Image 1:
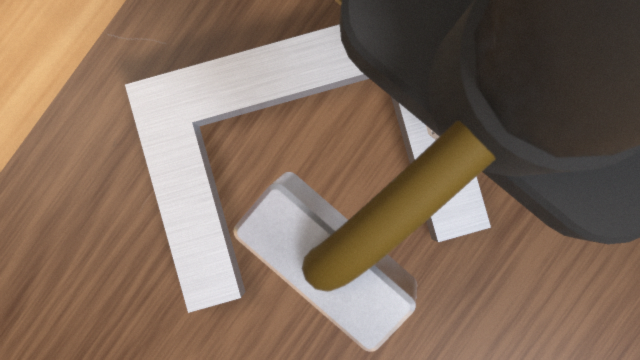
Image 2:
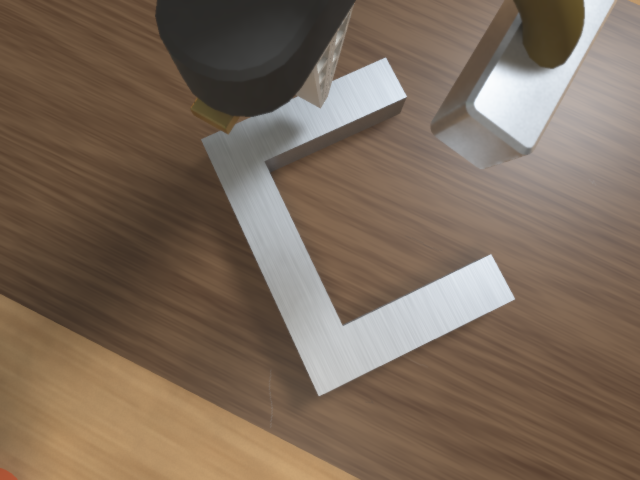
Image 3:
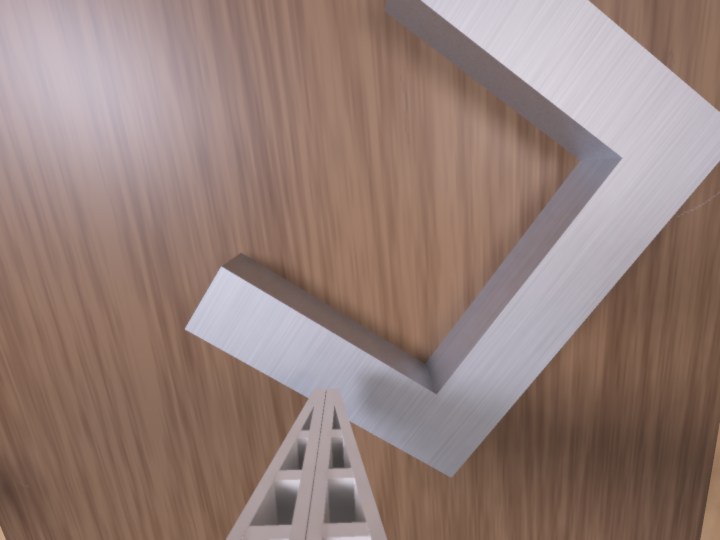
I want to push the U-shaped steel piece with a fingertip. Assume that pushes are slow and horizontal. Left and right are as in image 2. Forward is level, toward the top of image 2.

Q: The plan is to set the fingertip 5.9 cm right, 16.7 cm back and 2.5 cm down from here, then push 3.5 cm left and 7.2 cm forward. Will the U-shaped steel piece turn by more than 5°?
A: No.
